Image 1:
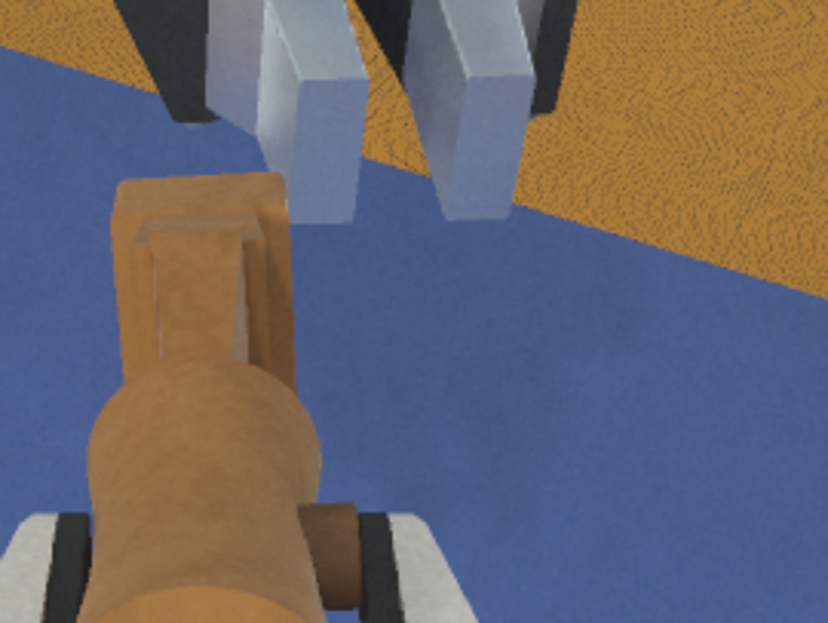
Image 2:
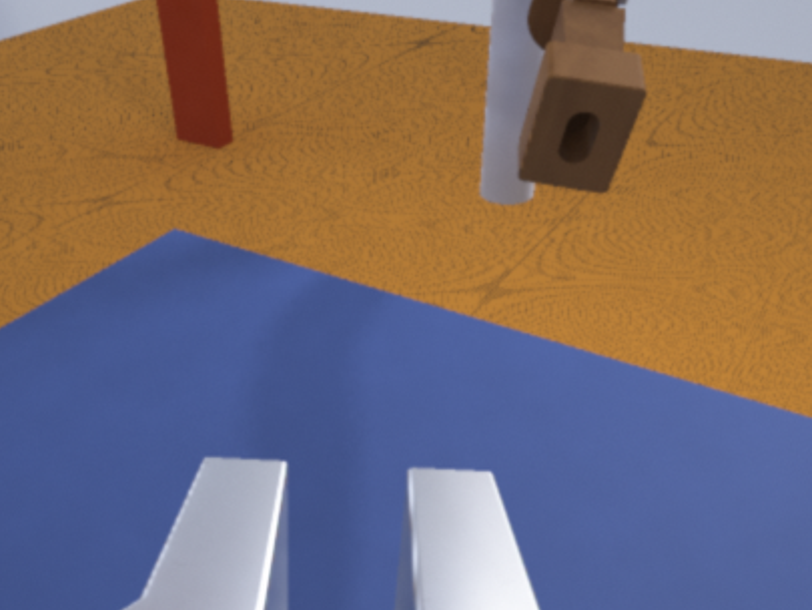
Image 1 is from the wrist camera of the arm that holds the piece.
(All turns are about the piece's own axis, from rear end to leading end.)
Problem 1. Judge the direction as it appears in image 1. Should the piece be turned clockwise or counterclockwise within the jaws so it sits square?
clockwise

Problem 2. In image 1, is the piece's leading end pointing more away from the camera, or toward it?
away

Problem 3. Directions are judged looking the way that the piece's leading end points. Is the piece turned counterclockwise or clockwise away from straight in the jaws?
counterclockwise

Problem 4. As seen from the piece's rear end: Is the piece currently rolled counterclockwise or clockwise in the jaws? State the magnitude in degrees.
counterclockwise, 3.3 degrees
